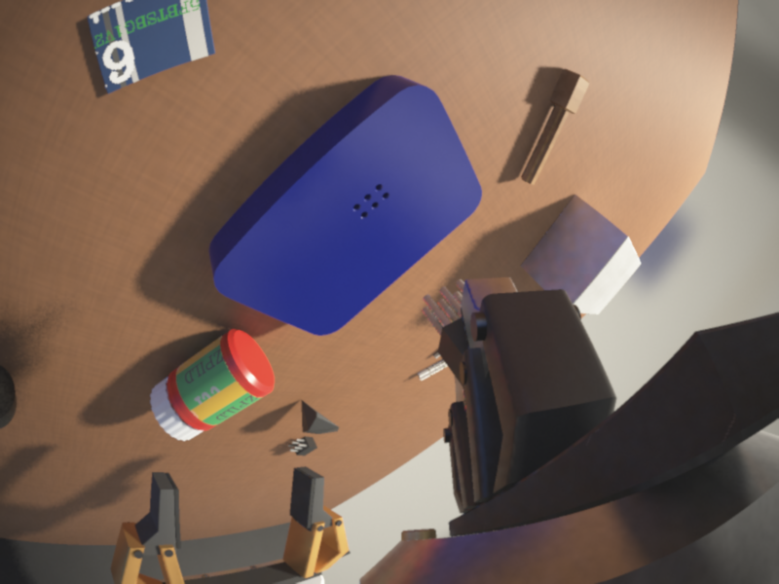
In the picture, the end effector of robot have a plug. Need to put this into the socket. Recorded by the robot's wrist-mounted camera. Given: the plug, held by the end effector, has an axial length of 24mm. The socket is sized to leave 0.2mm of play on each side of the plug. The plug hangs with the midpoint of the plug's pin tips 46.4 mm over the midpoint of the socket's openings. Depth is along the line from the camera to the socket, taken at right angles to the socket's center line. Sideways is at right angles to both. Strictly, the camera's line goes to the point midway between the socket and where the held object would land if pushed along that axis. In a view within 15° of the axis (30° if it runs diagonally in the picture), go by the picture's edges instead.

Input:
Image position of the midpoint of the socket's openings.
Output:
(371, 201)
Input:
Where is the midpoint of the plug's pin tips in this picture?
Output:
(441, 295)
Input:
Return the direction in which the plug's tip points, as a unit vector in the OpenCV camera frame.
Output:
[-0.48, -0.68, 0.56]
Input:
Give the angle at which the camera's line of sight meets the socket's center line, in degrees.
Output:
42
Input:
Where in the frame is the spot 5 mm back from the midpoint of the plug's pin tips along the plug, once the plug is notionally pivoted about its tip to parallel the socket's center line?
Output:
(452, 308)
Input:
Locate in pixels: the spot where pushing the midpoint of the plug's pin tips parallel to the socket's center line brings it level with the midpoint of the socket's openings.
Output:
(365, 204)
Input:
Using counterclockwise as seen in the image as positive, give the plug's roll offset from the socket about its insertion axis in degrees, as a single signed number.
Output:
-30
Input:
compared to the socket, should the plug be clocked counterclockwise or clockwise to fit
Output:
counterclockwise
